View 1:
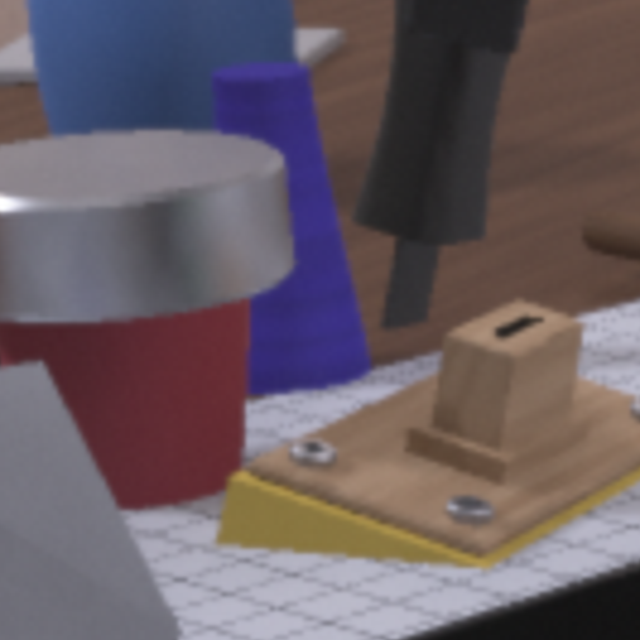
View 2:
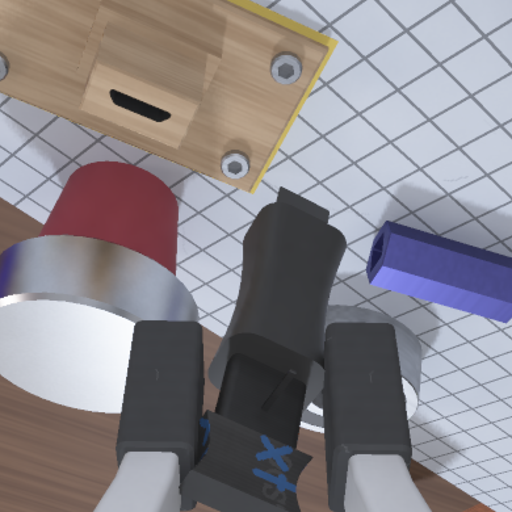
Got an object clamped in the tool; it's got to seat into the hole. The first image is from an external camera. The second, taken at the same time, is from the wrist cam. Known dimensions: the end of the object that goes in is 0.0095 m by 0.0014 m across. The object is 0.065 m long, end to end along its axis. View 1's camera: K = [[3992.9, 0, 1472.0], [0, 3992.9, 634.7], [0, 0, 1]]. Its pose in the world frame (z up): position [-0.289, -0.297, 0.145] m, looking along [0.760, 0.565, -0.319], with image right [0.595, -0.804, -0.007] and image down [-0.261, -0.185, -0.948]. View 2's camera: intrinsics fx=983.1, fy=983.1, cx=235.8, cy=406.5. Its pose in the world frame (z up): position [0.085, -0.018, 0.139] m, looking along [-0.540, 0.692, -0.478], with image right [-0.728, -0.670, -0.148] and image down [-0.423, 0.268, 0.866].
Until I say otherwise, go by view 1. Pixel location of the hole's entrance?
(516, 326)
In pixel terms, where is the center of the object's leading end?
(401, 325)
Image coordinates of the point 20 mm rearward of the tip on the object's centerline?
(431, 161)
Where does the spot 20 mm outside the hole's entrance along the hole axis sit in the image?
(539, 176)
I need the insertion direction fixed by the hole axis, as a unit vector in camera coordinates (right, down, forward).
[-0.23, 0.90, 0.38]
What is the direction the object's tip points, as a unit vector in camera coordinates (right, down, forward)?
[-0.24, 0.93, 0.26]
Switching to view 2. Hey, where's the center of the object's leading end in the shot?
(303, 201)
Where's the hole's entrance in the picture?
(139, 107)
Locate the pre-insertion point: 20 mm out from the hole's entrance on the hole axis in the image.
(124, 178)
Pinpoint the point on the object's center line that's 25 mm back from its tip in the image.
(283, 296)
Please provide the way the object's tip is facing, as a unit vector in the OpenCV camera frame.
[0.17, -0.71, 0.68]
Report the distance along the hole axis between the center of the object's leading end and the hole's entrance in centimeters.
0.8 cm
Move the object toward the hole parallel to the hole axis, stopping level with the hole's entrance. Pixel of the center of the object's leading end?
(303, 173)
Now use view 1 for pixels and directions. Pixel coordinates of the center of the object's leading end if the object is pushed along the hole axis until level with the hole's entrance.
(392, 387)
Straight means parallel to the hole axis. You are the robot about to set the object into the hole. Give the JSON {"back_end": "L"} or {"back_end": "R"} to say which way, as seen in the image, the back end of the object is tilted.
{"back_end": "R"}
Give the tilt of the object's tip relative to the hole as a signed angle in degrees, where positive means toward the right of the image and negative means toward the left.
-1.9°
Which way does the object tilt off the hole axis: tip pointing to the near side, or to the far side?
near side
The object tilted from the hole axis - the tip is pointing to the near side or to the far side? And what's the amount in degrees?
near side, 6.8°
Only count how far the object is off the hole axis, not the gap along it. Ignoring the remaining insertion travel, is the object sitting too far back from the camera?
No.
